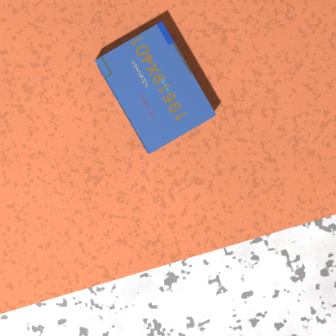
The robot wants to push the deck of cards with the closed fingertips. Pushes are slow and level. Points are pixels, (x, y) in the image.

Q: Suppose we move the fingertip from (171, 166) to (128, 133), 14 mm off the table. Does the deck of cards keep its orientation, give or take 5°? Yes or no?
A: No
